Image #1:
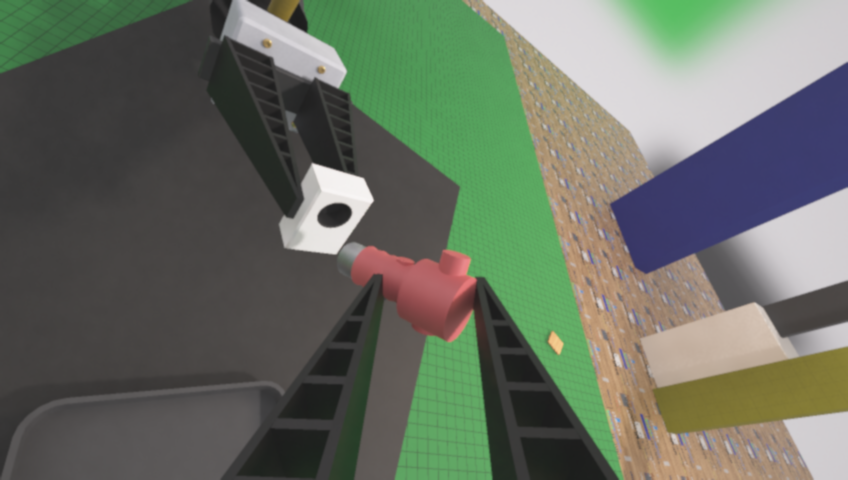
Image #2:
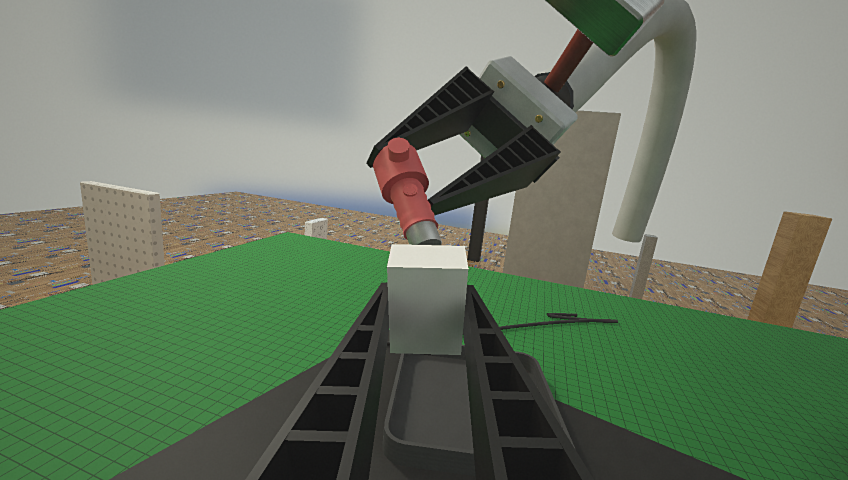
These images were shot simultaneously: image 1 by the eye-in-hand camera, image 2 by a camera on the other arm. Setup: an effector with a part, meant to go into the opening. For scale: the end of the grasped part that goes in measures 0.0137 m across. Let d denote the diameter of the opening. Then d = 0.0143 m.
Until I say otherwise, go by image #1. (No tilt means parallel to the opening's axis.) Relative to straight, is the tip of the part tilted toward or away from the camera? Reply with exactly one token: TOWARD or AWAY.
AWAY
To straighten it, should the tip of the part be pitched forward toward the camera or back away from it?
The tip should be pitched forward toward the camera.
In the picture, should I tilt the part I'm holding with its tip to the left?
No
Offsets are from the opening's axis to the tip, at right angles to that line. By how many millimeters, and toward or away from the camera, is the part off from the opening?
2 mm away from the camera.
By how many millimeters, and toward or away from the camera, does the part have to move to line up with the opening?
2 mm toward the camera.
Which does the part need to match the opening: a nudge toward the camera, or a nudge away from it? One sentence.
It needs a nudge toward the camera.
